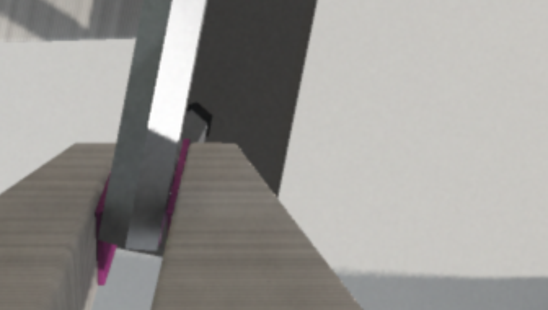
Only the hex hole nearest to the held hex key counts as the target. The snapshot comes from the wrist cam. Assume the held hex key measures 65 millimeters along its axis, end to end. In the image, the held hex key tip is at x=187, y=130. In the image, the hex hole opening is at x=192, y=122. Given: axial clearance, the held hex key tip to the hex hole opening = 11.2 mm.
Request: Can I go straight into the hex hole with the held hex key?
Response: Yes. It's lined up and straight, so guide it straight in.
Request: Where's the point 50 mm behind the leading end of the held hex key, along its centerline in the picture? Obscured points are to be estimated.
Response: x=150, y=186
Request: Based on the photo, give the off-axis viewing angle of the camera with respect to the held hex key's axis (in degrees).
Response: 8°
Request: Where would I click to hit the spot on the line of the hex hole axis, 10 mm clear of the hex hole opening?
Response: x=188, y=129
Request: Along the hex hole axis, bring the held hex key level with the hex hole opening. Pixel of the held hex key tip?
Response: x=192, y=122
